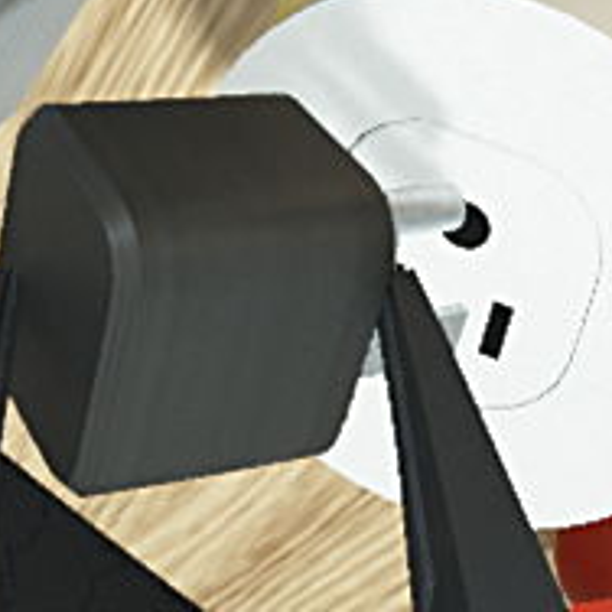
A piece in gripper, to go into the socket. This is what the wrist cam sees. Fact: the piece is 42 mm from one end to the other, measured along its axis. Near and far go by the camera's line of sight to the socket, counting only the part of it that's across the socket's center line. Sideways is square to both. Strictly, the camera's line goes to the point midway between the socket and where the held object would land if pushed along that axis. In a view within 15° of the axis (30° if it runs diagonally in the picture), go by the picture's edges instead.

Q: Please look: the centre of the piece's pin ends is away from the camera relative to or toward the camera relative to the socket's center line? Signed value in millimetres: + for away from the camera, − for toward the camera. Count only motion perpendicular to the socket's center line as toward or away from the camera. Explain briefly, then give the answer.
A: Tip at x=438, y=254, socket at x=452, y=271
Gap along the axis ≈ 6.1 mm
Pushed straight in, it lands at x=460, y=227
Its miss has a component of 39.4 px toward the camera
Scale that way ≈ 7.88 px/mm
Offset = 39.4 / 7.88 = 5.0 mm
Final answer: -5.0

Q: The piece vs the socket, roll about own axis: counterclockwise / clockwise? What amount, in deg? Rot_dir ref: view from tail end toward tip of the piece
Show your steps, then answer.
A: Across its tip, its midline runs from x=417, y=319 to x=460, y=185
Matched to the socket, that would run from x=418, y=320 to x=460, y=185
So it's rolled about 1° clockwise
Final answer: Clockwise, 1°

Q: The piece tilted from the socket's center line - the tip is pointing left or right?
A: Right

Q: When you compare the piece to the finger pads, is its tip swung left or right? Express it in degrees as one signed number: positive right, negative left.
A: 62

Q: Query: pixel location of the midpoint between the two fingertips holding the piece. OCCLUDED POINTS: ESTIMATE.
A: x=198, y=286

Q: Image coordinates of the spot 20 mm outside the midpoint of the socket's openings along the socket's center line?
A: x=374, y=368
